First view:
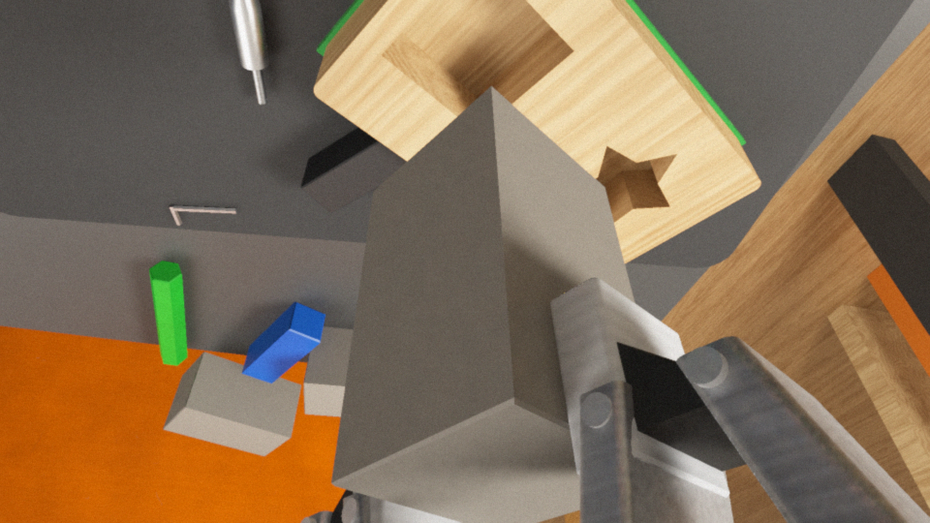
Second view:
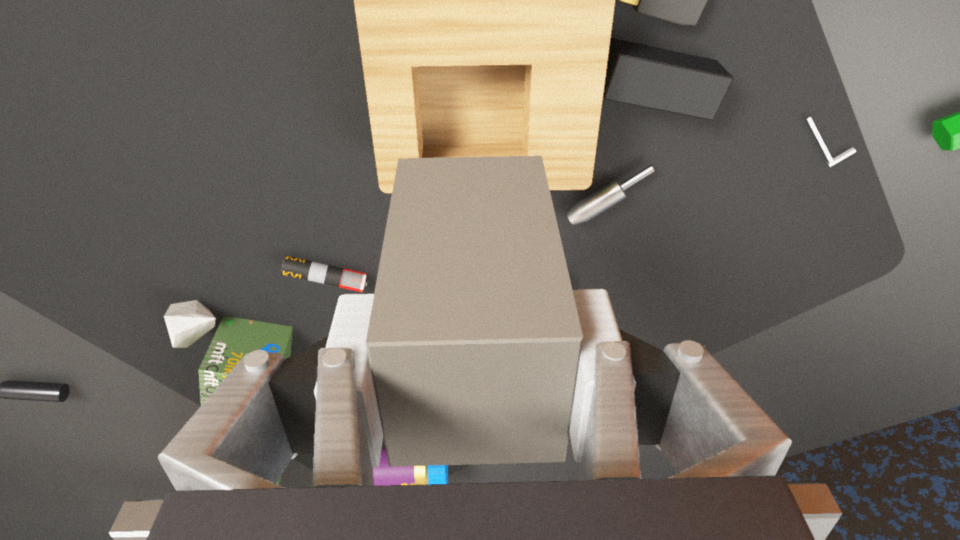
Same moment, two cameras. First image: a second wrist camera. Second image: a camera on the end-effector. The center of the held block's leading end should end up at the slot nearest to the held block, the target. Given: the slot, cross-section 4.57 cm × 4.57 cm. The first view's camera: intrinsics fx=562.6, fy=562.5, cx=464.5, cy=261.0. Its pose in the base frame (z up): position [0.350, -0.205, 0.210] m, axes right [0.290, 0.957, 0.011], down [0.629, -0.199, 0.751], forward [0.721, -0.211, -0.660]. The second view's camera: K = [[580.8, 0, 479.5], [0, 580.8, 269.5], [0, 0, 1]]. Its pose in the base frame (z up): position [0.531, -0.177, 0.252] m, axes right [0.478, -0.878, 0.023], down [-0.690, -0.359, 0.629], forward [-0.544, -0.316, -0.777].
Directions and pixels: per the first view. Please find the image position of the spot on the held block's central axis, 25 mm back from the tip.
(493, 262)

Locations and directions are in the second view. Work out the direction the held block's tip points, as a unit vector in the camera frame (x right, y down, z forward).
[-0.03, -0.63, 0.78]

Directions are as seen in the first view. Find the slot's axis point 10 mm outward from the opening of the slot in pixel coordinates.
(478, 68)

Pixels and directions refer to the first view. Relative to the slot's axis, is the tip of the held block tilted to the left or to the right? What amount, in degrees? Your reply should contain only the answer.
0°

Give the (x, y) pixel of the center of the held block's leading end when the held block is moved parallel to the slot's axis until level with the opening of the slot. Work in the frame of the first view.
(481, 51)

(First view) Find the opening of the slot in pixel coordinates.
(477, 53)

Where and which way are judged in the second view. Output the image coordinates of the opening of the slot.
(472, 122)

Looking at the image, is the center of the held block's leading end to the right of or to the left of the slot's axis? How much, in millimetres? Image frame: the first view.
right, 1.1 mm

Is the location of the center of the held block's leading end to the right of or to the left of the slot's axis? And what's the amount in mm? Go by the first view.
right, 1.1 mm

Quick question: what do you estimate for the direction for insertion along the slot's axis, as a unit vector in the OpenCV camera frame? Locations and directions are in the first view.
[-0.01, -0.75, 0.66]

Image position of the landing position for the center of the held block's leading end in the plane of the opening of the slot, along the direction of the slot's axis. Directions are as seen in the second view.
(469, 121)

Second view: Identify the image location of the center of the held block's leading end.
(471, 216)

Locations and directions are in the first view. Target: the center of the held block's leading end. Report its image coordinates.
(488, 187)

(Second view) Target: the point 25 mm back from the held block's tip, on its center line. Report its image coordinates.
(472, 266)

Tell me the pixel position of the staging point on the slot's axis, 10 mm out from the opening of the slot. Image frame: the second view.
(472, 133)

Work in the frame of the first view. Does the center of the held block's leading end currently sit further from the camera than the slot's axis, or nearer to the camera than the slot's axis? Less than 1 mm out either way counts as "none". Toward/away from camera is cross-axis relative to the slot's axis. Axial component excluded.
none

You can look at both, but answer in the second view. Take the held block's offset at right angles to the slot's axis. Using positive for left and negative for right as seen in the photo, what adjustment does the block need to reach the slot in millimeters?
-1.2 mm

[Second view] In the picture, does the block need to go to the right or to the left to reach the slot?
It needs to go to the right.
